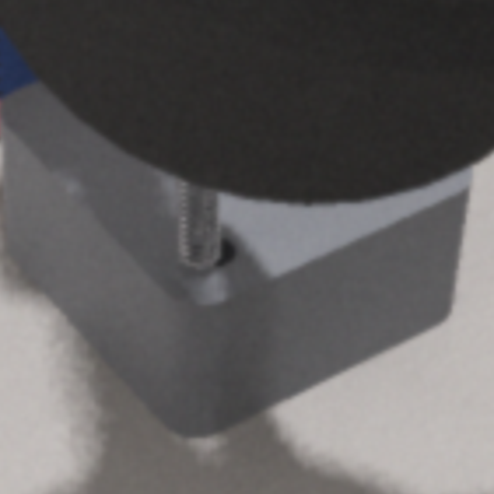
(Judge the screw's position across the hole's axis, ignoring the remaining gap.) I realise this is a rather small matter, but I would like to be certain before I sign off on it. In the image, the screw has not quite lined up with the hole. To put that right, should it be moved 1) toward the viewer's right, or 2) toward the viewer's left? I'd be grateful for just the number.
1
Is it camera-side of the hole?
Yes.
